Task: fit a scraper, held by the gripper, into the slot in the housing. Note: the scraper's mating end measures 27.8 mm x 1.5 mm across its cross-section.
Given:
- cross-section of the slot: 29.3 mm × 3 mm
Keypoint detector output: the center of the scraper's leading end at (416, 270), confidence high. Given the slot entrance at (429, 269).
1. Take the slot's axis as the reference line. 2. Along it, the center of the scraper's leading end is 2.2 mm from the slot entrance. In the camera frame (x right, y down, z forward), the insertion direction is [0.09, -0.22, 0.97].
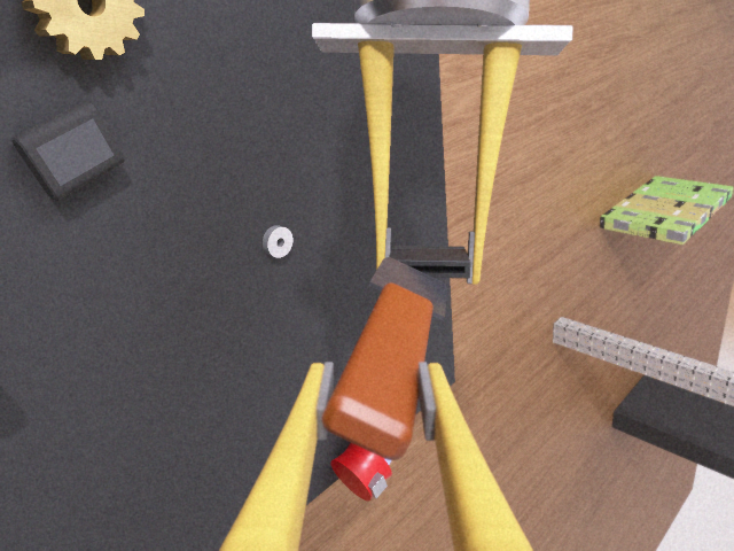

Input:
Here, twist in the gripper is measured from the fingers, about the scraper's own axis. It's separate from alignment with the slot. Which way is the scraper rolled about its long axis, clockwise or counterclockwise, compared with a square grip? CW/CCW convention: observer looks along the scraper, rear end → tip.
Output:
clockwise
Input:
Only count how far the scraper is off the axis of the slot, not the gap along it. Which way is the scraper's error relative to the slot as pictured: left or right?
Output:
Left
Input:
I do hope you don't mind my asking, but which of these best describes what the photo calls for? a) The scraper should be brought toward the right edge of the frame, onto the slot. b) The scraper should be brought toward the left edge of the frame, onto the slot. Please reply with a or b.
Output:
a
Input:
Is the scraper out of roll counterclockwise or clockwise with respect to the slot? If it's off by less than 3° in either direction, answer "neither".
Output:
clockwise
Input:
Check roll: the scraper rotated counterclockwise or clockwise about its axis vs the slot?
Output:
clockwise
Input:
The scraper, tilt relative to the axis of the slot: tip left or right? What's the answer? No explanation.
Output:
right
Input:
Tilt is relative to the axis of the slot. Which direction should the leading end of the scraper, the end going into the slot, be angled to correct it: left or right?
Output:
left
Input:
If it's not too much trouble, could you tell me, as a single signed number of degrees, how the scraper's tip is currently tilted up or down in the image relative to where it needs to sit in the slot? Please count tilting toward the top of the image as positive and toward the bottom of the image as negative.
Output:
+2°
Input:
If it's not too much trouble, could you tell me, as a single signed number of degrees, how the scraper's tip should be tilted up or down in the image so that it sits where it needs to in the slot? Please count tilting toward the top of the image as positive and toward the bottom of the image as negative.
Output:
-2°
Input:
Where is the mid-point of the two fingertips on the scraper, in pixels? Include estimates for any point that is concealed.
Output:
(375, 375)
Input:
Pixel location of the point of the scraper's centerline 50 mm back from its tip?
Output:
(404, 307)
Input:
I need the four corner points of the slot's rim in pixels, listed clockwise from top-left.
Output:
(393, 265), (465, 266), (465, 273), (393, 272)
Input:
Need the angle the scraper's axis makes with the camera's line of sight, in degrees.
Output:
15°
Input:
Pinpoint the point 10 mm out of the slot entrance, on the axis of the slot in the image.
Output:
(429, 274)
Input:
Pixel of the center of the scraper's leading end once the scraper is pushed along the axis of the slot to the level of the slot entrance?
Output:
(416, 269)
